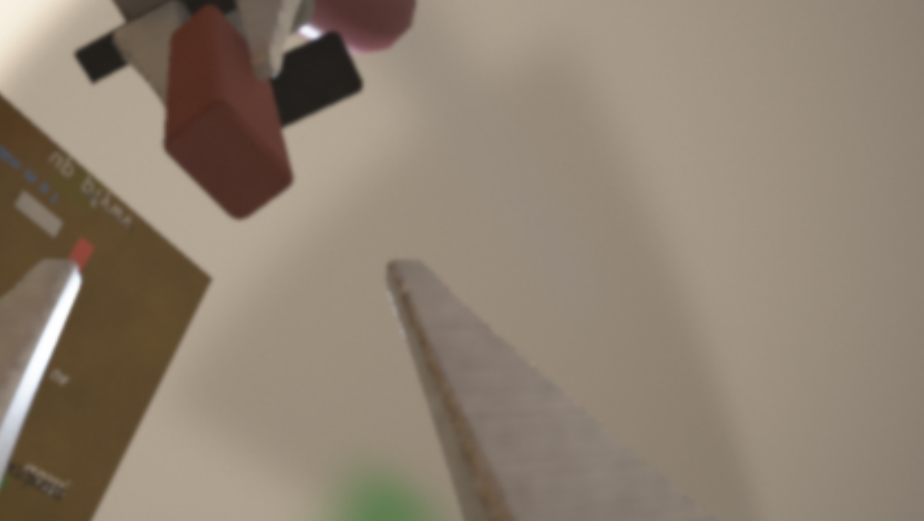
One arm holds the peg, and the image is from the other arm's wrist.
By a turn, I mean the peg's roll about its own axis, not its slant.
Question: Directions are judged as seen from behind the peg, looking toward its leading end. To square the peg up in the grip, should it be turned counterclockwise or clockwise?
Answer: Counterclockwise
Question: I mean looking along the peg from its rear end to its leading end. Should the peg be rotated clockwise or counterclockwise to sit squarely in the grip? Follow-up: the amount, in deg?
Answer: Counterclockwise, 13°
